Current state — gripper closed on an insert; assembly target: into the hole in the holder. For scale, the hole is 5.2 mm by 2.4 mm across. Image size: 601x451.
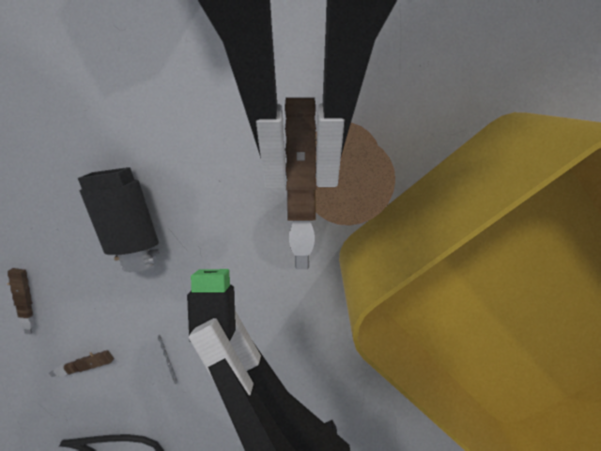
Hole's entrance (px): [210, 271]
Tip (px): [302, 268]
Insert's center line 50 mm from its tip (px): [300, 122]
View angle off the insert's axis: 76°
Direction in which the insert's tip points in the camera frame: [0.01, 0.99, 0.10]
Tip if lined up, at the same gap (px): [210, 269]
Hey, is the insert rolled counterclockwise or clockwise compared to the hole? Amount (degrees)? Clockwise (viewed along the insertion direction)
Unclear from this view: somewhere between 23° clockwise and 11° counterclockwise. A closer look or another angle would help.
